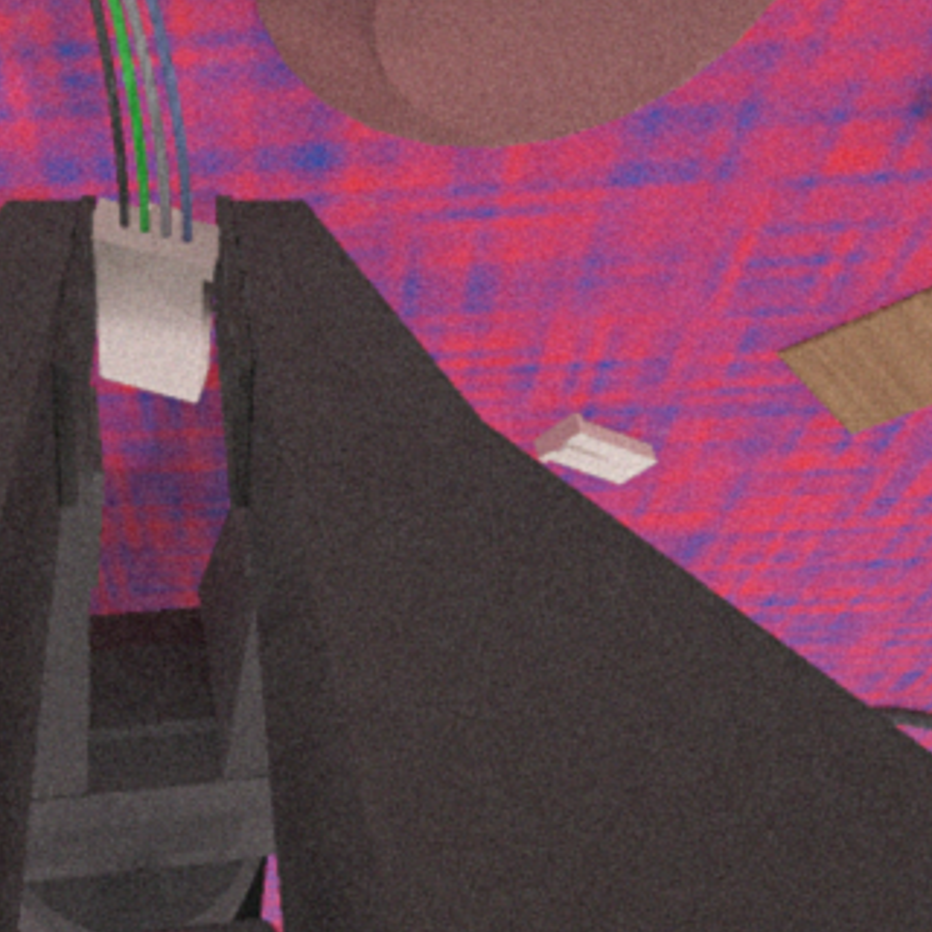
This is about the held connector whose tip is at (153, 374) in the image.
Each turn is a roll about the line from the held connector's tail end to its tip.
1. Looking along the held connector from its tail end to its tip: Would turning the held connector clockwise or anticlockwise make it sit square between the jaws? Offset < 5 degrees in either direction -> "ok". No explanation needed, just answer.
anticlockwise
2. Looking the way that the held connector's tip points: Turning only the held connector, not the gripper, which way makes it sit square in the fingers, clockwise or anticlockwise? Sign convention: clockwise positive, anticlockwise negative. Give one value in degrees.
-17
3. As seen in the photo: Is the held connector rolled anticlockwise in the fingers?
no
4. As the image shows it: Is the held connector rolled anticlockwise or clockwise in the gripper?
clockwise
